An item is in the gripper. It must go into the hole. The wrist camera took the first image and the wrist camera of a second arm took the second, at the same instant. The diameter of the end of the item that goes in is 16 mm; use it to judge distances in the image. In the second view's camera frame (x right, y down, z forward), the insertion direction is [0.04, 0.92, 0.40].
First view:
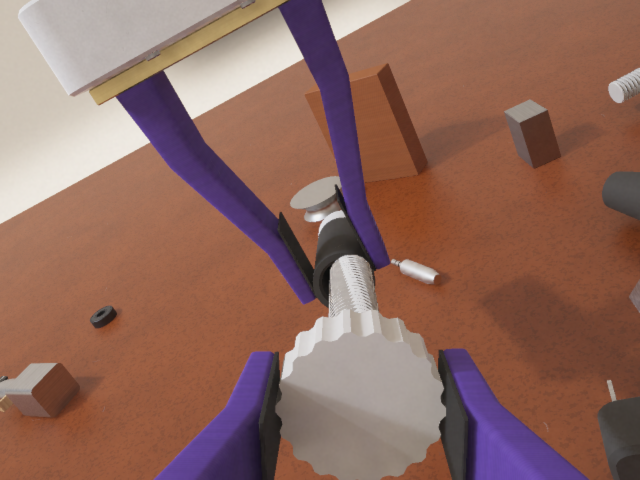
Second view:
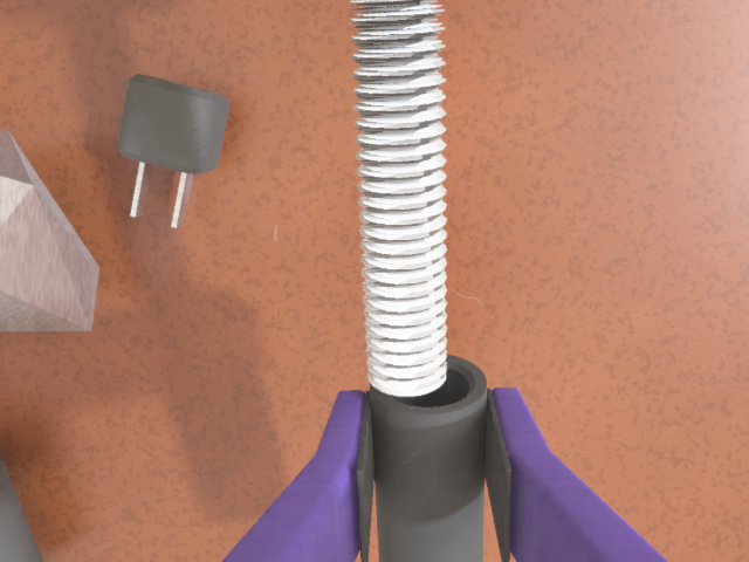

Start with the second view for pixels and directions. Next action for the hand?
Shift the item 4.1 mm right and 2.8 mm away from the camera. Then slide it straight in.
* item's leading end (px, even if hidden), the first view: (350, 274)
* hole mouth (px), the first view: (344, 282)
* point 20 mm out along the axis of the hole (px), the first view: (344, 301)
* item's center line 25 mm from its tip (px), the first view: (352, 298)
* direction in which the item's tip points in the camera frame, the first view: [0.02, -0.27, 0.96]
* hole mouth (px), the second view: (427, 381)
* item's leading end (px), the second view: (407, 377)
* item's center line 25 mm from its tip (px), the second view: (403, 259)
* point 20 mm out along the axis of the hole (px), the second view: (426, 291)
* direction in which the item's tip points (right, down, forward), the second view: [0.04, 0.92, 0.39]
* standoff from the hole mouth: 2.7 mm
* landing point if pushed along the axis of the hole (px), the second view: (407, 388)
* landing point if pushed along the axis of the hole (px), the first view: (350, 272)

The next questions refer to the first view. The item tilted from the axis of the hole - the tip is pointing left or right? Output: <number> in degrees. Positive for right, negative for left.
0
